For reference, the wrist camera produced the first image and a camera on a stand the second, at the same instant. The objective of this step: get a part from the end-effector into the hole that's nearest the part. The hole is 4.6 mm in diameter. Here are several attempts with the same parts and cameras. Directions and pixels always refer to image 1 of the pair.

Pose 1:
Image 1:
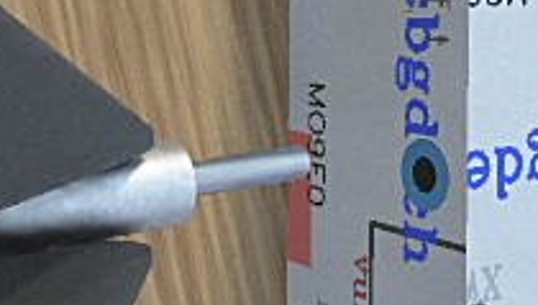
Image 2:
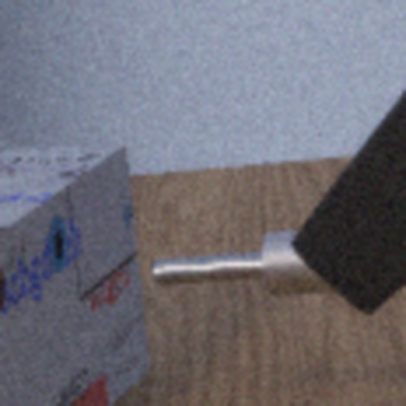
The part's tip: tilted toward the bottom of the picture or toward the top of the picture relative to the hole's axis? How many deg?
Up, 3°
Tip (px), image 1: [303, 161]
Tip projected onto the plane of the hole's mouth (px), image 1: [402, 151]
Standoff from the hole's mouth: 15.5 mm

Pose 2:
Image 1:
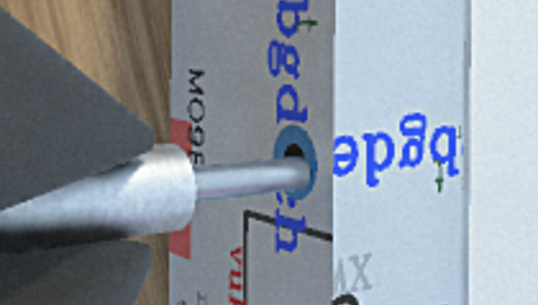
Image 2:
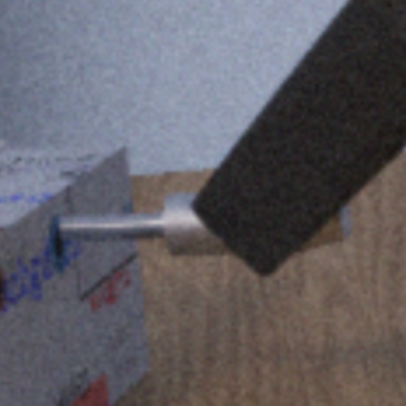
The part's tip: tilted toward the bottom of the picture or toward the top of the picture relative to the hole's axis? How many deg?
0°
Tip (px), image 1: [304, 172]
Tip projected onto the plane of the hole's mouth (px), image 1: [305, 171]
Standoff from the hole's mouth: 0.1 mm

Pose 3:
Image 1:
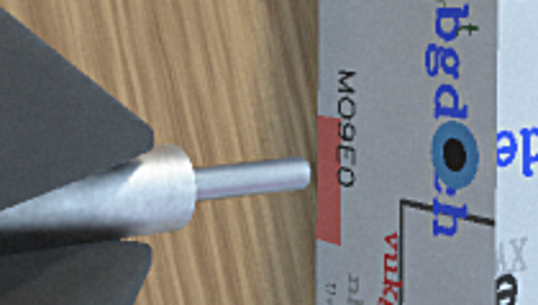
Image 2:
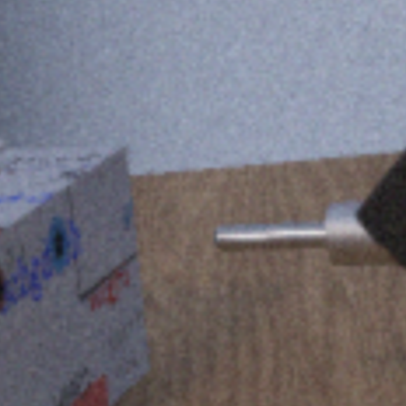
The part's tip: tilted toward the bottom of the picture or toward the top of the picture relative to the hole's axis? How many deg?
0°
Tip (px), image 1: [304, 172]
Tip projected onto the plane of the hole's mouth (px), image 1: [454, 154]
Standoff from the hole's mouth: 25.1 mm

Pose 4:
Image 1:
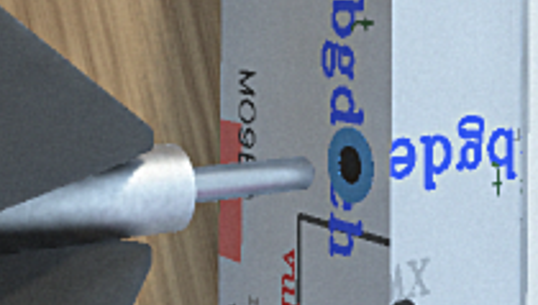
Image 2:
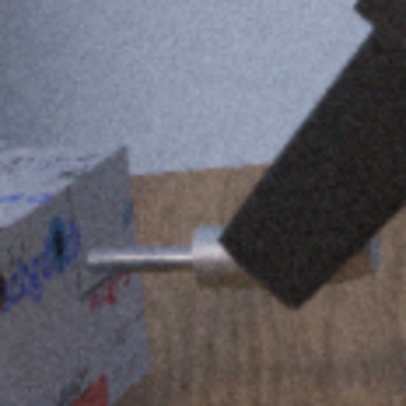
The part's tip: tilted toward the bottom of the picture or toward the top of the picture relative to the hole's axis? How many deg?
0°
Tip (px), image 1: [307, 172]
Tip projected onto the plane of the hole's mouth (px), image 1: [334, 169]
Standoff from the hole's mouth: 4.1 mm

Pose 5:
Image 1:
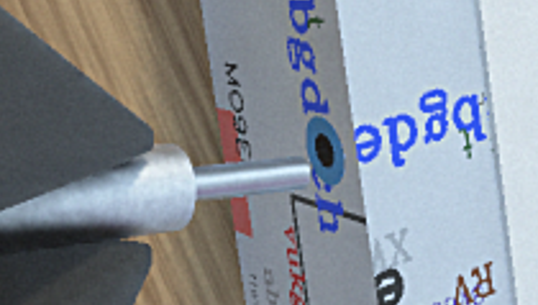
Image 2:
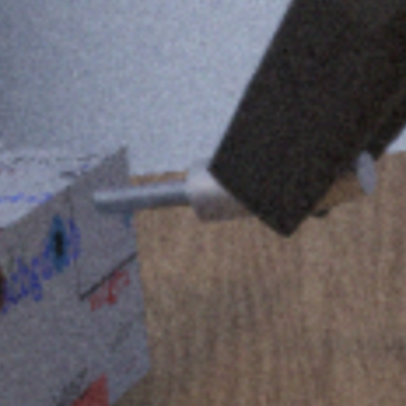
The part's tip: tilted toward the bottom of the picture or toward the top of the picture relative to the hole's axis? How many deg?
Down, 8°
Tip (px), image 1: [304, 172]
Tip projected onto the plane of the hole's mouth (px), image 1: [351, 157]
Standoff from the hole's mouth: 7.0 mm
